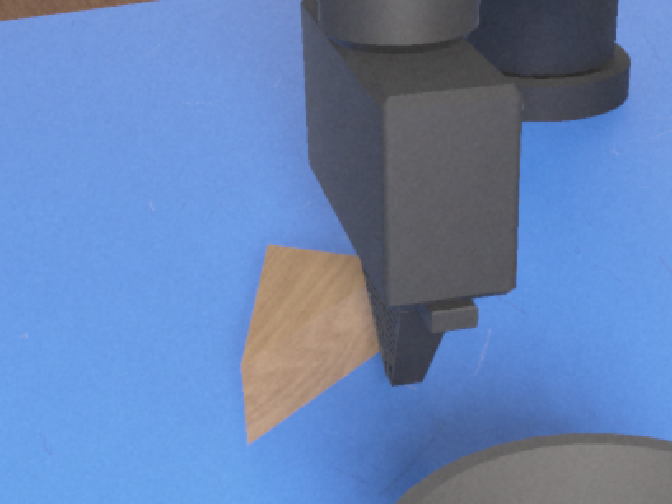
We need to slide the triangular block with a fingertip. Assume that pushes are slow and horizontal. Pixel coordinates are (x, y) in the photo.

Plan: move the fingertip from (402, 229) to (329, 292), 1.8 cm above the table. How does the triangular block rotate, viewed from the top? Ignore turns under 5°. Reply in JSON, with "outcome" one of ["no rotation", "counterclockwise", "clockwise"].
{"outcome": "no rotation"}
